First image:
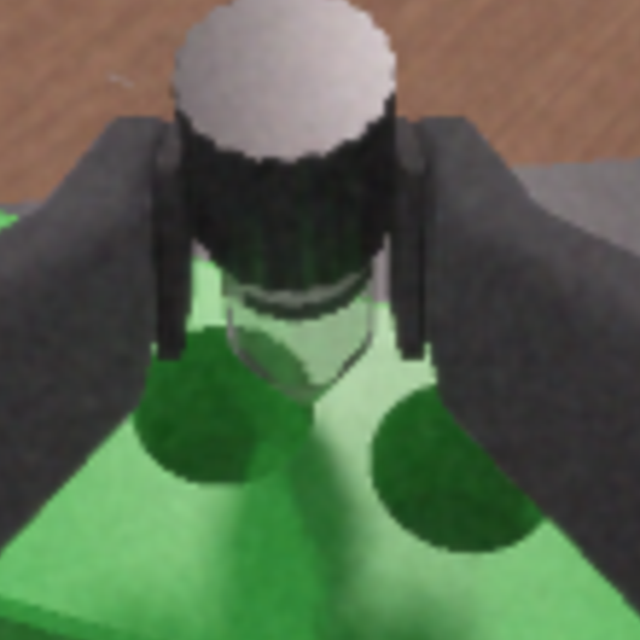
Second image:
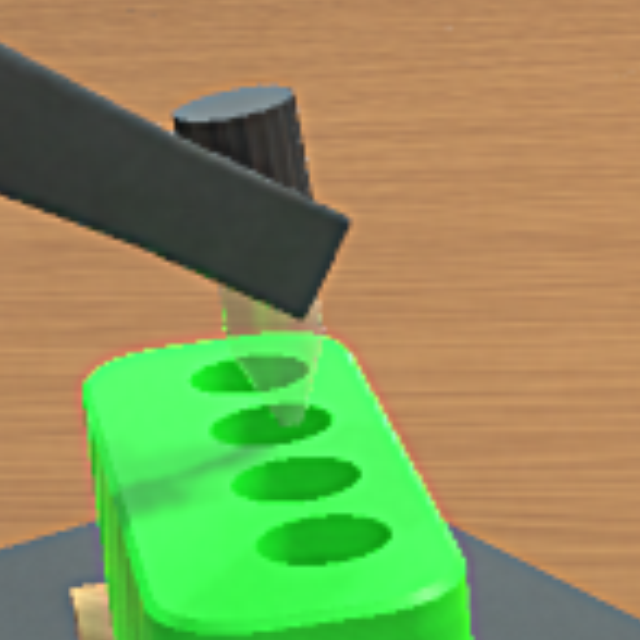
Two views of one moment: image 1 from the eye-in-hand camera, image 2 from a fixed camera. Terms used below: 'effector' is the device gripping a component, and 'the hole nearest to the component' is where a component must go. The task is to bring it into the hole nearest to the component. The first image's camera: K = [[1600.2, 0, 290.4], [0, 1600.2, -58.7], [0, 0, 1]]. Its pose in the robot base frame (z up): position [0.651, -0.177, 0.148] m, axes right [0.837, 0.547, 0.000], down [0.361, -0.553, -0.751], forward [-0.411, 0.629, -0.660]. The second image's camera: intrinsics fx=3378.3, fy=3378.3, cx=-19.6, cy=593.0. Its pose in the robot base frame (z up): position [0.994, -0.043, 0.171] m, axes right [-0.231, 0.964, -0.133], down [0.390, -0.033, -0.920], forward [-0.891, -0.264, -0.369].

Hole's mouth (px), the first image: (223, 402)
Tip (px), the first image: (306, 388)
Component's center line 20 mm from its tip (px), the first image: (296, 248)
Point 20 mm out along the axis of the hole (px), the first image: (215, 252)
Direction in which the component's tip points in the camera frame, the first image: [0.04, 0.71, 0.70]
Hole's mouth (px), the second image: (271, 424)
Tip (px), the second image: (291, 421)
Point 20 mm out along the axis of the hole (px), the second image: (254, 269)
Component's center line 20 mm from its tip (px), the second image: (262, 265)
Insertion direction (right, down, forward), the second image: [0.13, 0.92, 0.37]
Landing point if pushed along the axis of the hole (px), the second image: (293, 440)
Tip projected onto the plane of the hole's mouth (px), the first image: (306, 404)
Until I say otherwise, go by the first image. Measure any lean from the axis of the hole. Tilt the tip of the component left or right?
Left
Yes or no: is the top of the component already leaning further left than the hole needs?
yes
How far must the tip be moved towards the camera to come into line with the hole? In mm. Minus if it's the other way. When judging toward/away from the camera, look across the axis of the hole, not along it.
-0.4
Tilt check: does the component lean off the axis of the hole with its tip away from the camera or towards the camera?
Away
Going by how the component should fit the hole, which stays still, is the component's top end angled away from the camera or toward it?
The top end is angled 3 degrees toward the camera.
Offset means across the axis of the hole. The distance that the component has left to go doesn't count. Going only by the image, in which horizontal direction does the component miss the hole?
Rightward
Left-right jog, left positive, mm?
6.9 mm
